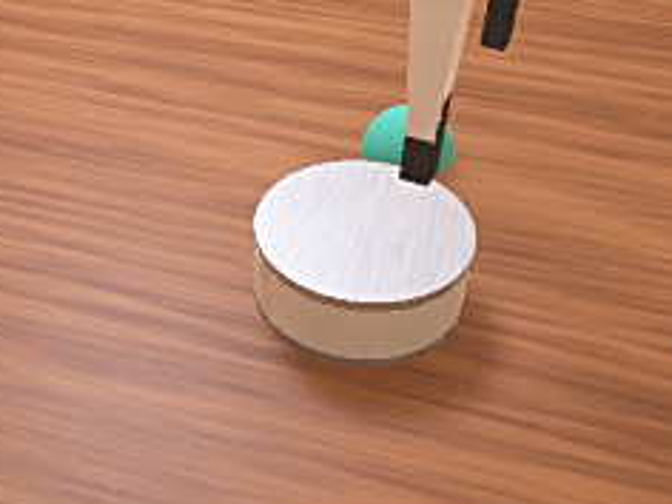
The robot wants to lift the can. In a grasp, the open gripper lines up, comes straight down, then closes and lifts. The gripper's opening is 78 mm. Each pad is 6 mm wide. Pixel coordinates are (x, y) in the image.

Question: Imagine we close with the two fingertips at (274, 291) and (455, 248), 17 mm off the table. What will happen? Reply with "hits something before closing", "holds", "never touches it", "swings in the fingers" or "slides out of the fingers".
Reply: hits something before closing
